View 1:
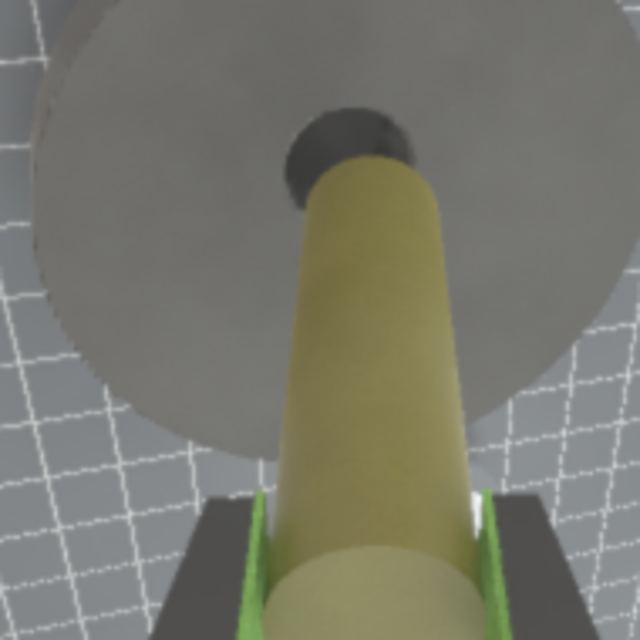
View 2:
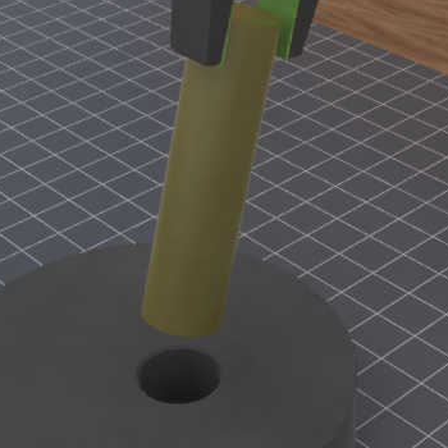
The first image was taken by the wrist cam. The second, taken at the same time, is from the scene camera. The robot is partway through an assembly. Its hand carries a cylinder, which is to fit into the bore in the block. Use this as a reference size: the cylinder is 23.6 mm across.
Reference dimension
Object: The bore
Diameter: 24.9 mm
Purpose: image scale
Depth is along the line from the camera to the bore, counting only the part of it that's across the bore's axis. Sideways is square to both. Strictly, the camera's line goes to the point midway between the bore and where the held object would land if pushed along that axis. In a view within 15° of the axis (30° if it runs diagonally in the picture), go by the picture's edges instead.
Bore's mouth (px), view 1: (349, 170)
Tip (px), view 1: (372, 217)
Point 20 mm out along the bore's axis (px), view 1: (376, 218)
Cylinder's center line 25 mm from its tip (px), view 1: (372, 291)
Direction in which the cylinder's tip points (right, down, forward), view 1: [-0.03, -0.55, 0.83]
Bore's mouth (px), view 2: (179, 373)
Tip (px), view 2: (181, 315)
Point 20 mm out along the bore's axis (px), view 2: (177, 318)
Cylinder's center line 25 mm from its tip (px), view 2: (196, 238)
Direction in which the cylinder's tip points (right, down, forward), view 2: [-0.18, 0.94, 0.28]
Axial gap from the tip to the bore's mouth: 20.9 mm
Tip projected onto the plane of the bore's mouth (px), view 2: (183, 372)
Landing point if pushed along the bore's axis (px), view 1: (344, 167)

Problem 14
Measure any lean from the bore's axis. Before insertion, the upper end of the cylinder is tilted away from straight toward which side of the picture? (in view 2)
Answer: Right

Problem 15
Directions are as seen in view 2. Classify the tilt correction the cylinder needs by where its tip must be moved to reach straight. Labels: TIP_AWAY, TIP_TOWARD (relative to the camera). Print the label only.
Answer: TIP_AWAY

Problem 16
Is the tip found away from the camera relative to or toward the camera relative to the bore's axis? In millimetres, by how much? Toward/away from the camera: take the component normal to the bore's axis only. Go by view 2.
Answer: 0.1 mm away

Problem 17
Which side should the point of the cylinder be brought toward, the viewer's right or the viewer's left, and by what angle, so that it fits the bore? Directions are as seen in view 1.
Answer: The viewer's left, 13°

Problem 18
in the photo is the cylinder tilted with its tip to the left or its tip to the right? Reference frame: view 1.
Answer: right
